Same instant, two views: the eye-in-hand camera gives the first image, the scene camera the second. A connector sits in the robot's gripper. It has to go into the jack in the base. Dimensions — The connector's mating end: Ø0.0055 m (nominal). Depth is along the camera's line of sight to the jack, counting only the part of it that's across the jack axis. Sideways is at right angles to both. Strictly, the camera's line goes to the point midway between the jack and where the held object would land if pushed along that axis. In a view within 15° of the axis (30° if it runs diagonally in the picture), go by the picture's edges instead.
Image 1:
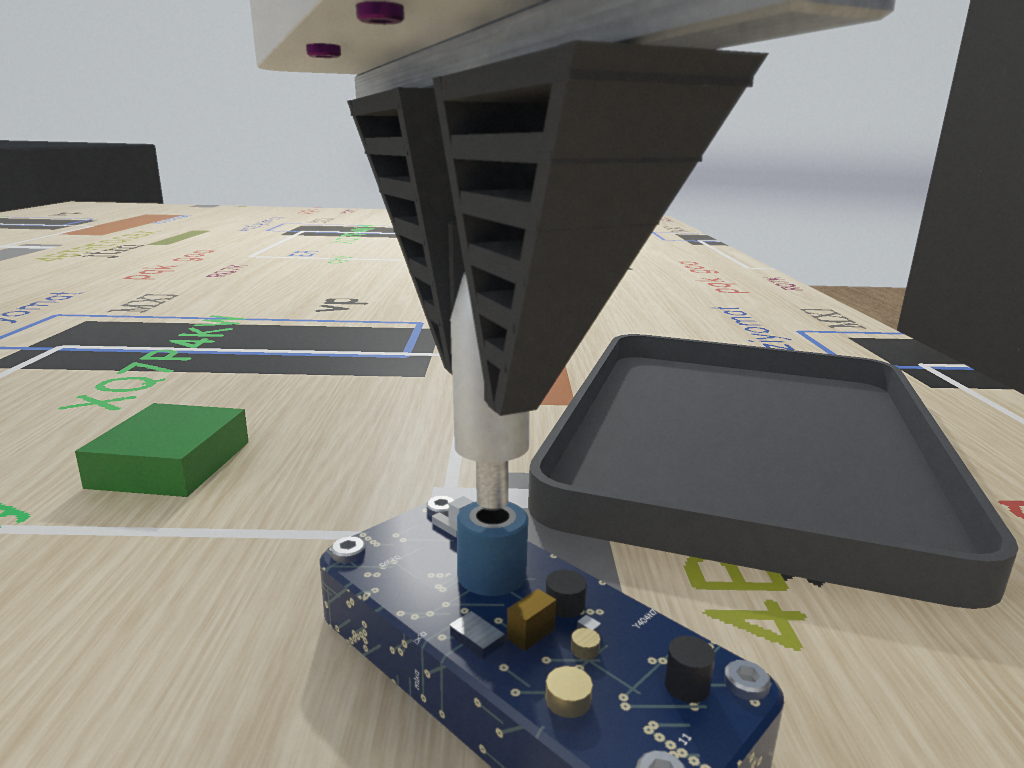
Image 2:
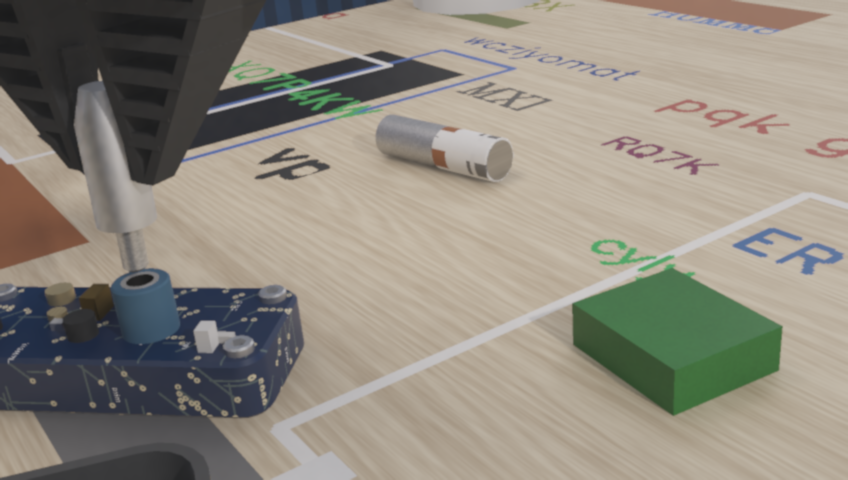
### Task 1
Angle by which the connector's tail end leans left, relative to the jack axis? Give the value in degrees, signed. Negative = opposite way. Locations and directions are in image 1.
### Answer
1

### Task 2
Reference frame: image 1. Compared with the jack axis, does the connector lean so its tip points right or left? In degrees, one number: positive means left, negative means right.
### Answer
-1

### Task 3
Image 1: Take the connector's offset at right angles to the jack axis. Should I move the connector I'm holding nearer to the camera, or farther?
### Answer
I should move it farther.

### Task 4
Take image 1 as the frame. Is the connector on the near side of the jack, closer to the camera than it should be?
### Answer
Yes
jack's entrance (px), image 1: (492, 515)
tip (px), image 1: (492, 504)
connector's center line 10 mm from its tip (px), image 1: (492, 451)
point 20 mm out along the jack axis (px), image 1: (494, 409)
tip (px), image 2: (136, 268)
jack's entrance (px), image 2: (139, 280)
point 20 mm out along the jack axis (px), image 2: (119, 193)
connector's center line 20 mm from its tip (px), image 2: (118, 180)
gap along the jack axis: 2.6 mm
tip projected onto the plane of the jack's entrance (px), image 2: (138, 279)
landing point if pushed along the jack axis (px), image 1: (492, 518)
